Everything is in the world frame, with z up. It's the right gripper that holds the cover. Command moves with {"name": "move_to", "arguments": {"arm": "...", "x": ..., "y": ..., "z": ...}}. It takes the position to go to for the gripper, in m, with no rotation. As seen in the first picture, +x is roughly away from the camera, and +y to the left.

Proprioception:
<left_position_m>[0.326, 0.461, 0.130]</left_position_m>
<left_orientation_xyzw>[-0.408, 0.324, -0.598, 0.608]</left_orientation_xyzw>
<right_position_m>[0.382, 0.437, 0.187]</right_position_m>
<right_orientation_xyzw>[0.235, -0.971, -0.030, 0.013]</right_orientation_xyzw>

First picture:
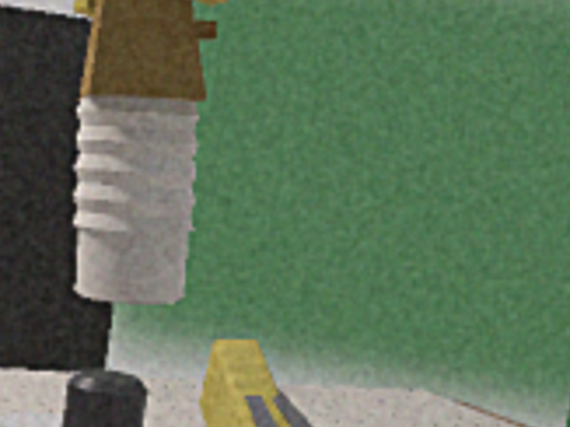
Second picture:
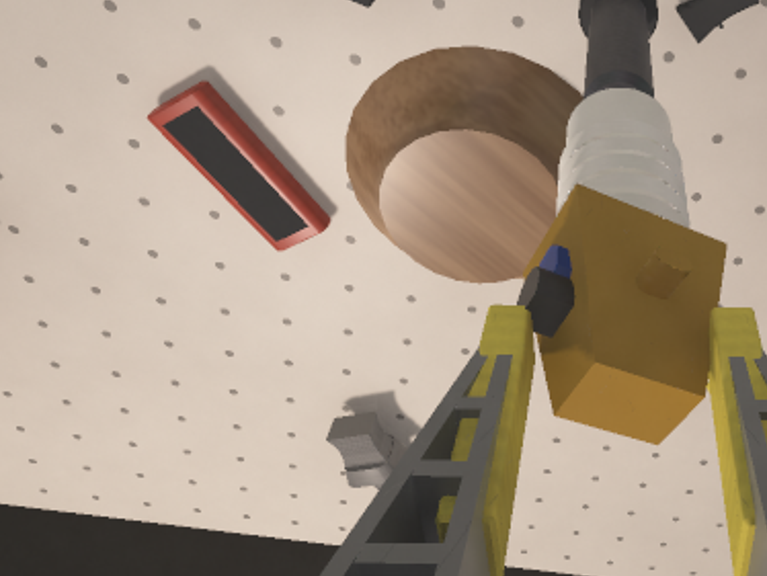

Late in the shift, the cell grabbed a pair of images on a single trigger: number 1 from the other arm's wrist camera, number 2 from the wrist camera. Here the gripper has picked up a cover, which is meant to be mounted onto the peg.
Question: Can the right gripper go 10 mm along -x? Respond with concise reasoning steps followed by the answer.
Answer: Now at [0.382, 0.437, 0.187]
Move by [-0.010, 0.000, 0.000]
x: 0.382 - 0.010 = 0.372
y: 0.437 + 0.000 = 0.437
z: 0.187 + 0.000 = 0.187
=> {"name": "move_to", "arguments": {"arm": "right", "x": 0.372, "y": 0.437, "z": 0.187}}
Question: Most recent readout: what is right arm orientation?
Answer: [0.235, -0.971, -0.030, 0.013]
